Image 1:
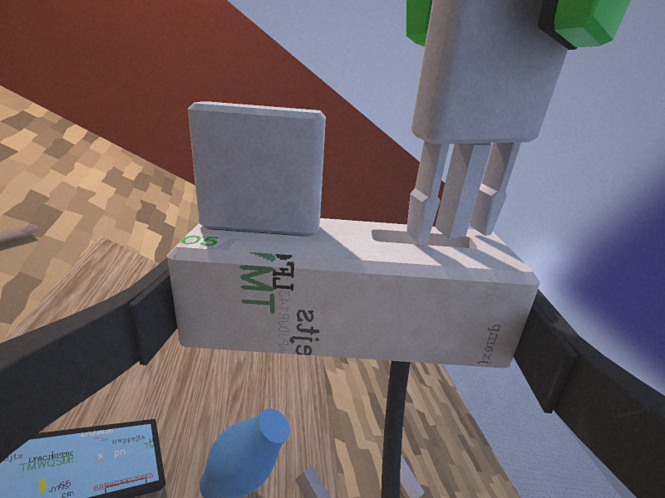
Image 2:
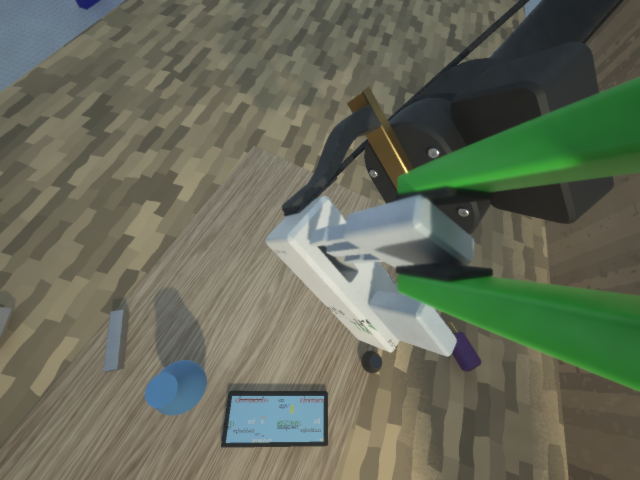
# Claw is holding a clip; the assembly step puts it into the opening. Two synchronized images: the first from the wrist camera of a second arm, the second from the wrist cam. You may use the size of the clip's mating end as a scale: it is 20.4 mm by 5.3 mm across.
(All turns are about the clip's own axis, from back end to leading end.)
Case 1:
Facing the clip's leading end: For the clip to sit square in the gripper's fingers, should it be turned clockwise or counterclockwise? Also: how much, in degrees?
Clockwise, 24.5 deg

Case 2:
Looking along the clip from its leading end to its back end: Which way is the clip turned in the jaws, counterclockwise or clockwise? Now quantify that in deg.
Counterclockwise, 24.5 deg
